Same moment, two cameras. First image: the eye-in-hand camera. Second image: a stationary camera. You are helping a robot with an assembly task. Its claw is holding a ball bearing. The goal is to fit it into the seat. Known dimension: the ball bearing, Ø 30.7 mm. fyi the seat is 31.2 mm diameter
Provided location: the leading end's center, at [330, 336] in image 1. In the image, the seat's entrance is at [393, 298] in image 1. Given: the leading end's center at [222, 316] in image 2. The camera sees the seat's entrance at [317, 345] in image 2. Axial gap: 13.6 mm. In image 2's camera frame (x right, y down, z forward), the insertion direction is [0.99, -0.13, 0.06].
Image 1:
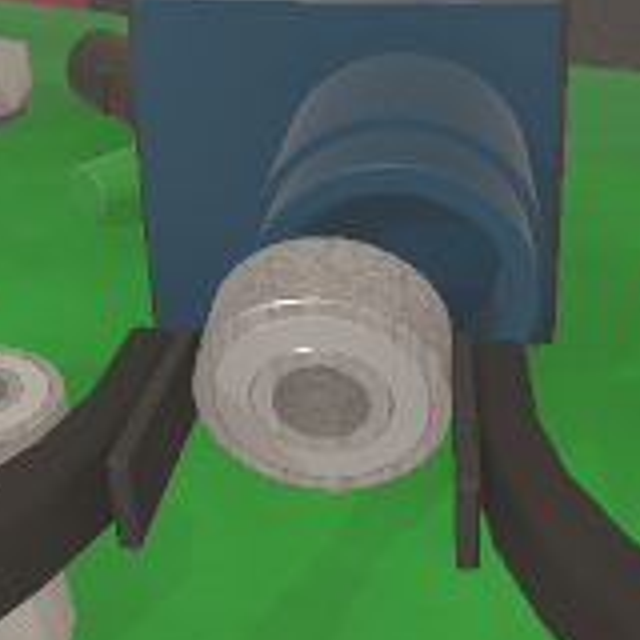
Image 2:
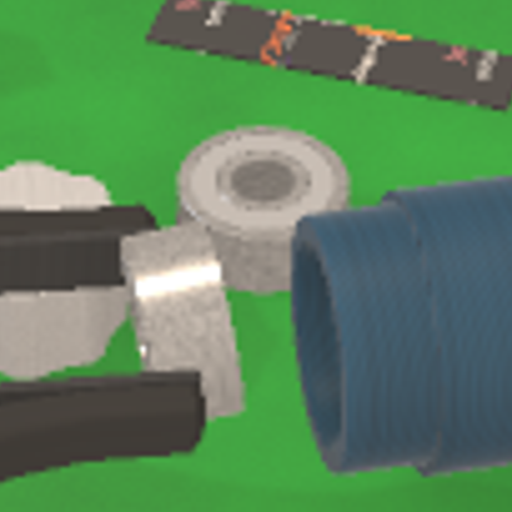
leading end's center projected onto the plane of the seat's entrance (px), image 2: [307, 305]
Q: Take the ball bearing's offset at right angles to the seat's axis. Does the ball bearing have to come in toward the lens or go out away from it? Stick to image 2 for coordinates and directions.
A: in
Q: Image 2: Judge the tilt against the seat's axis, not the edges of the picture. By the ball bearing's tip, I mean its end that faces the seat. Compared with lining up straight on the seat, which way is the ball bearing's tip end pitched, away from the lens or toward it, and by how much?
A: Toward the lens, 4.4°
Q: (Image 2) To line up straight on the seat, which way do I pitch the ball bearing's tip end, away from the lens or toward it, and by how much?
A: Away from the lens, 4.4°
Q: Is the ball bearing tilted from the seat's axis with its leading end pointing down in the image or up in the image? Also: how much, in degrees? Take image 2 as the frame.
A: up, 5.0°
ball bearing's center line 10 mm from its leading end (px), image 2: [159, 330]
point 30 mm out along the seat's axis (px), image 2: [127, 370]
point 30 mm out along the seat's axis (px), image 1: [382, 423]
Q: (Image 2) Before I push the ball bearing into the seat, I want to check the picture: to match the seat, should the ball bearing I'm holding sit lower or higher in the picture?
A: lower
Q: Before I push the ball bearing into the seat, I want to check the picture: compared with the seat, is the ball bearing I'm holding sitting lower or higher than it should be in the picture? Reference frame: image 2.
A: higher
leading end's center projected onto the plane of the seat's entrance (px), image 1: [340, 286]
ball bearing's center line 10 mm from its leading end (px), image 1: [323, 386]
